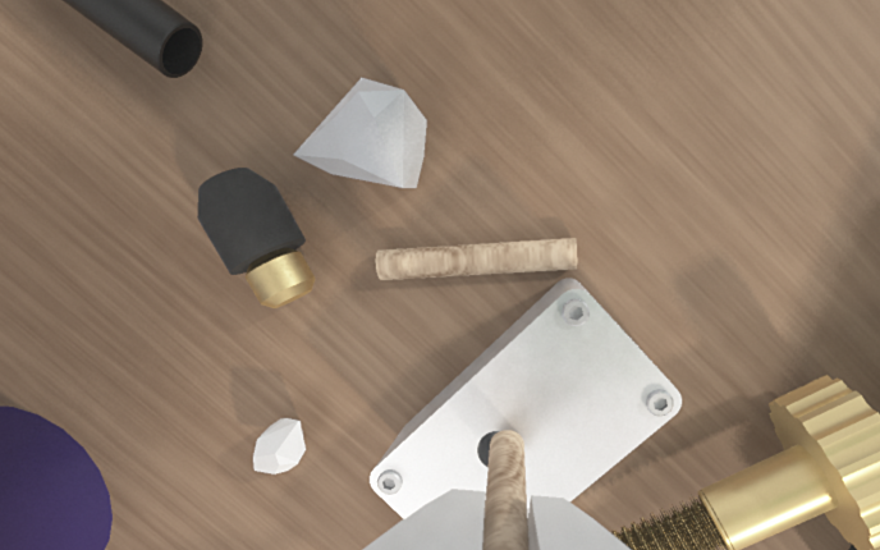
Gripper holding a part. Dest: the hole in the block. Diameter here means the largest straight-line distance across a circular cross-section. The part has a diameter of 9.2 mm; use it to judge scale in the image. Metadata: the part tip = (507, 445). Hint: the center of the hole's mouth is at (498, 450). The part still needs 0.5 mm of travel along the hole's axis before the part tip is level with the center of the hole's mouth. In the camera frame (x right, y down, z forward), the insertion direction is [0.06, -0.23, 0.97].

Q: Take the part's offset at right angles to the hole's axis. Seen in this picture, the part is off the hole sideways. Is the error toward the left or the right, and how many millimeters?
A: Toward the right, 2 mm
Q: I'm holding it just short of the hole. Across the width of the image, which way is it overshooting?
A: To the right.
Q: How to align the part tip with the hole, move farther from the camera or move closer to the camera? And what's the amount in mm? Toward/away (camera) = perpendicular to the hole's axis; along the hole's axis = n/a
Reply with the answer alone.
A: 2 mm farther
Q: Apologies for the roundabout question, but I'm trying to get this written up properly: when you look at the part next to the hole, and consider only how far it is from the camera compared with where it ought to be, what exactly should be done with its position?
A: Move it farther from the camera
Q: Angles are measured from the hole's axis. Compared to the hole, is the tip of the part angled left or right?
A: Left.
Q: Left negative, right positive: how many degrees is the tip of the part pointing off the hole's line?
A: -3°
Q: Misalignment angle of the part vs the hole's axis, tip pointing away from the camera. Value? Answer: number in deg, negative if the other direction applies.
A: -4
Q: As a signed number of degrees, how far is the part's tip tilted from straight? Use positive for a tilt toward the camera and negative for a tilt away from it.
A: +4°
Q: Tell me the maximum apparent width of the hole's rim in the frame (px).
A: 42
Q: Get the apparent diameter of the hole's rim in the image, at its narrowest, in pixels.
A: 39
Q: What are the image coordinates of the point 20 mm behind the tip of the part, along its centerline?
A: (506, 483)
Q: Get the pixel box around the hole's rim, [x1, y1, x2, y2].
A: [477, 430, 519, 470]
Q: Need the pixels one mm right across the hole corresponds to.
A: 3.7
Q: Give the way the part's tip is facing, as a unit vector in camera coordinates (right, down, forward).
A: [0.01, -0.30, 0.95]
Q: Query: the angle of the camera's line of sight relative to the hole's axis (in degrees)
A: 22
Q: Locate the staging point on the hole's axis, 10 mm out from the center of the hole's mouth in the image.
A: (495, 465)
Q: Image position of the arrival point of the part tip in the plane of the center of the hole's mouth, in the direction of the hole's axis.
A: (507, 445)
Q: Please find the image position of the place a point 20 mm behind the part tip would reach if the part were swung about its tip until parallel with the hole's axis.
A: (502, 477)
